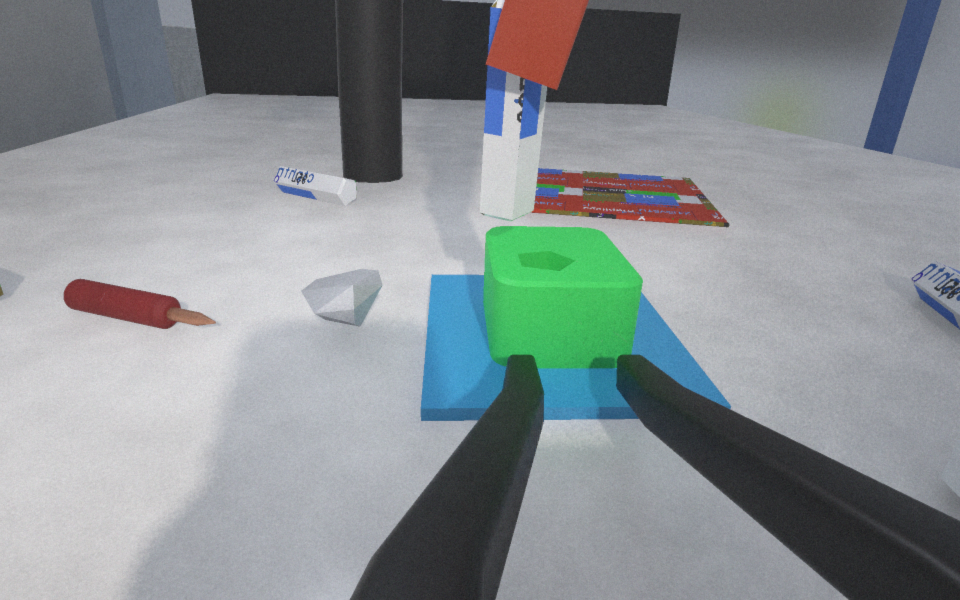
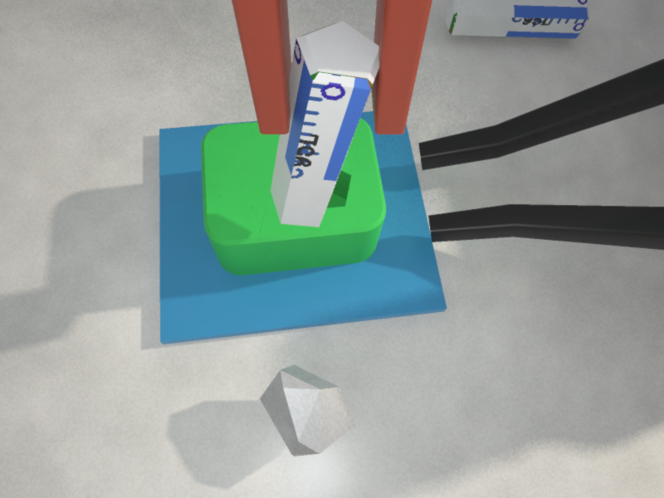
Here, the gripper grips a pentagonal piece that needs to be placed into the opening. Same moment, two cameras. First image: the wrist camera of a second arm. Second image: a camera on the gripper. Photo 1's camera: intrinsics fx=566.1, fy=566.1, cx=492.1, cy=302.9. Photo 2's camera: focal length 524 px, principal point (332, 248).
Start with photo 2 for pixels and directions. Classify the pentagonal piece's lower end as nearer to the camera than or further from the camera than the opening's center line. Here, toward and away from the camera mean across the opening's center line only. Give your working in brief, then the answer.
Photo 2: leading end at (300, 204), opening at (324, 186)
Photo 1: leading end at (504, 211), opening at (544, 260)
Let g be the gap along the axis, d the offset away from photo 2's camera, and s the offset to the right in photo 2
s ≈ -6.9 mm
In photo 2 it looks -5.3 mm out along the axis: 0.5 g + 0.87 d + 0.04 s = -5.3
In photo 1 it looks 13.8 mm out along the axis: 0.94 g + 0.02 d - 0.33 s = 13.8
Solving: g = 12.5 mm, d = -13.0 mm
=> Nearer

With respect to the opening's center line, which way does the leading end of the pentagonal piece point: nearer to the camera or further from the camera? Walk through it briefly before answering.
If it were straight, the pentagonal piece would be seen about 28° from end-on
It's seen about 30° from end-on
Its tail end leans 30 - 28 = 2° further from the camera, so its leading end points nearer to the camera
=> Nearer

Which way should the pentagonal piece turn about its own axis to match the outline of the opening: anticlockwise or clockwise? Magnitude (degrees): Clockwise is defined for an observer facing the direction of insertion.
Anticlockwise, 8°
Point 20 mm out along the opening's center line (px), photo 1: (550, 194)
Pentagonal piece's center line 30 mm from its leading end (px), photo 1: (512, 109)
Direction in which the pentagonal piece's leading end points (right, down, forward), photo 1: [-0.06, 0.84, 0.54]
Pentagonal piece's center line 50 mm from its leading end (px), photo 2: (336, 75)
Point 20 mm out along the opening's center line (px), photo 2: (325, 149)
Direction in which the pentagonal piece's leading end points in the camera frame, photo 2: [-0.19, 0.41, 0.89]
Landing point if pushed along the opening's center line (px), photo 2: (300, 224)
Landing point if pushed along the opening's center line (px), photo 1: (502, 250)
